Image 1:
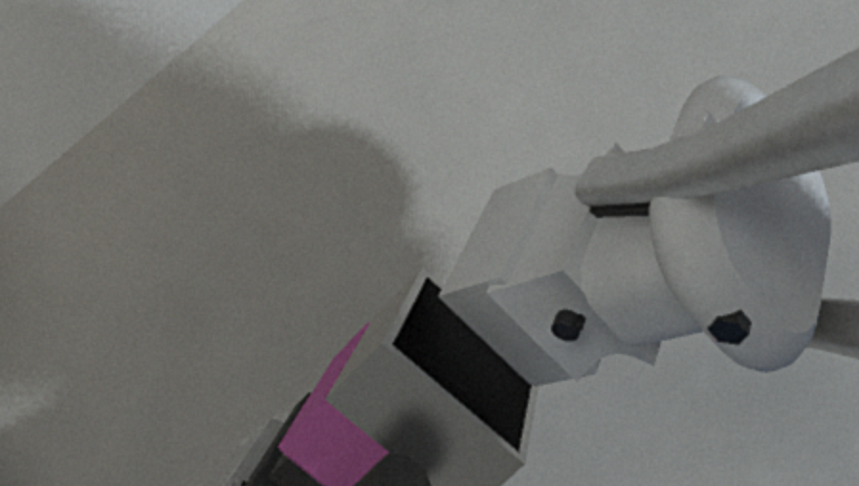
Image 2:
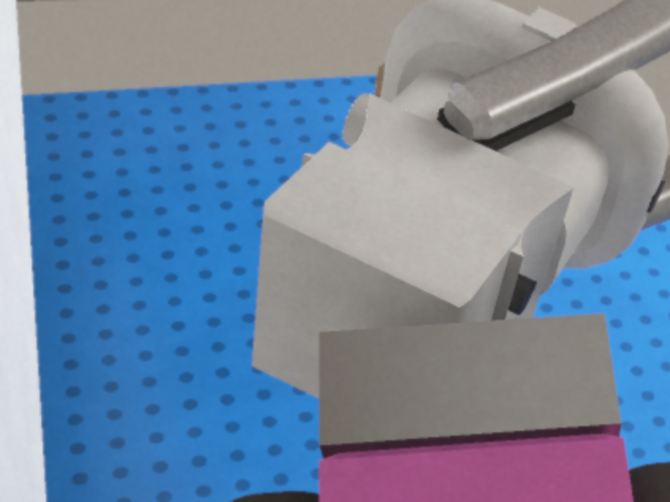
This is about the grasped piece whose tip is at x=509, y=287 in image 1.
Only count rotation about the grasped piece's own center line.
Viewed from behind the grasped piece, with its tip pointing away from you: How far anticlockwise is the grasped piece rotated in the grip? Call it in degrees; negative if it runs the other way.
-3
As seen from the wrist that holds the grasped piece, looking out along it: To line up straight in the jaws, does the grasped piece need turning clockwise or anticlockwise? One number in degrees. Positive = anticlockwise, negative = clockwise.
+3
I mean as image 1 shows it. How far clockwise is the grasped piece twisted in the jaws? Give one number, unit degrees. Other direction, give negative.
+3
